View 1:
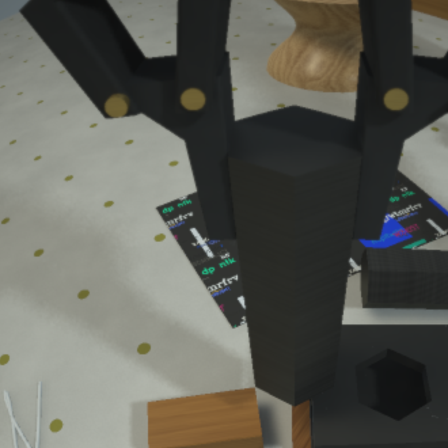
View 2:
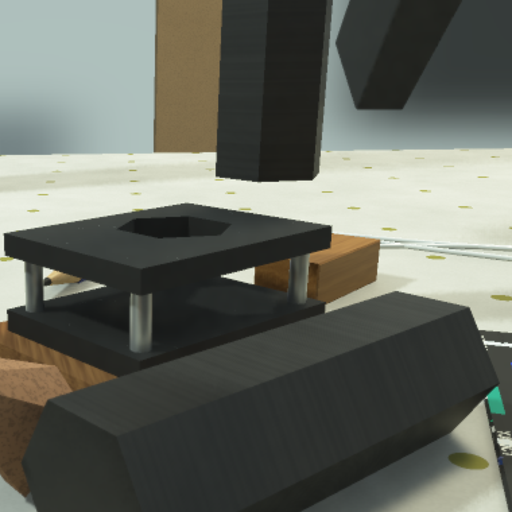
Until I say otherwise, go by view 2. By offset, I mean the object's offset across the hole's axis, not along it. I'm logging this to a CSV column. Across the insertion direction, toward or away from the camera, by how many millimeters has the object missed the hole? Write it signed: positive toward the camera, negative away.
-28

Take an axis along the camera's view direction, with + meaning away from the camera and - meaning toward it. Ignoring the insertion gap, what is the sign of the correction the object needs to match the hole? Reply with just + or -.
-

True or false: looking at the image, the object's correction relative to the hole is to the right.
False

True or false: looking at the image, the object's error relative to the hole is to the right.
True
